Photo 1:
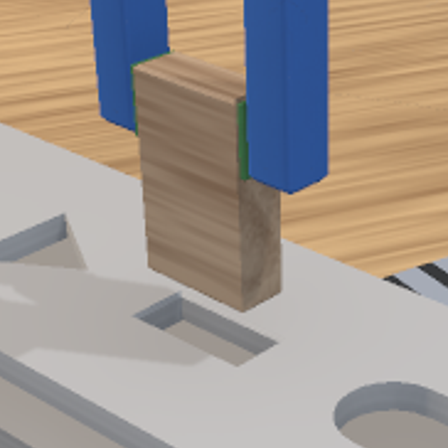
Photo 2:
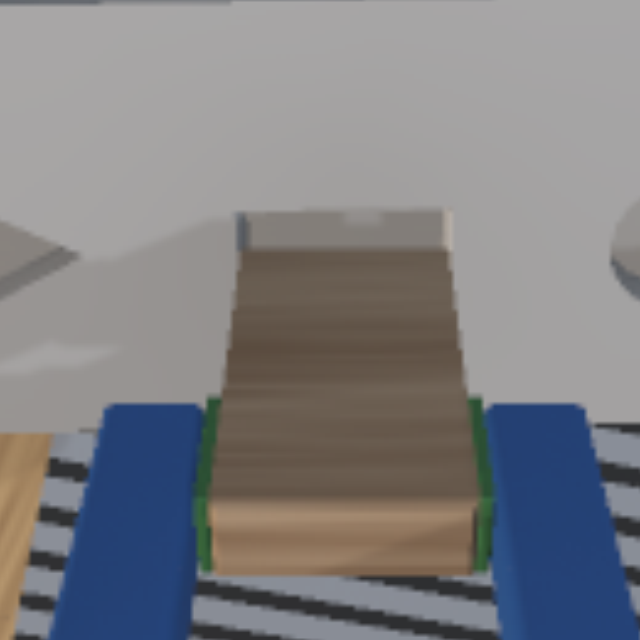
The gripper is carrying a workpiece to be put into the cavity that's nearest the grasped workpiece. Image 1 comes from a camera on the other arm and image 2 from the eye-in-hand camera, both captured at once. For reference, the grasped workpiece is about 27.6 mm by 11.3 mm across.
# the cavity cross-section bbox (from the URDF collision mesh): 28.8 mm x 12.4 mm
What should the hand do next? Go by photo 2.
Move the workpiece 2 mm away from the viewer. Then guide it straight in.
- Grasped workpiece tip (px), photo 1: (214, 282)
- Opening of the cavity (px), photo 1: (208, 326)
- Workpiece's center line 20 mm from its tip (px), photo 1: (210, 194)
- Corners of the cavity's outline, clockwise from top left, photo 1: (138, 315), (181, 293), (279, 338), (237, 363)
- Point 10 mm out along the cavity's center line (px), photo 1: (205, 284)
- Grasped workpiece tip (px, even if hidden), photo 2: (344, 278)
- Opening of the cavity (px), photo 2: (344, 251)
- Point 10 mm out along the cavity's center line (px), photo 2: (344, 294)
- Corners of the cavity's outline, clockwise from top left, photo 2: (241, 217), (446, 213), (444, 284), (246, 288)
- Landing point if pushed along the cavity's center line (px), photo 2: (344, 237)
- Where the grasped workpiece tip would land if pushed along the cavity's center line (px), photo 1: (216, 322)
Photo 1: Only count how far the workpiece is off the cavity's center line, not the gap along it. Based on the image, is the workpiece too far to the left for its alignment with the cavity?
No
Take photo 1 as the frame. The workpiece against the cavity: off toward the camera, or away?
away
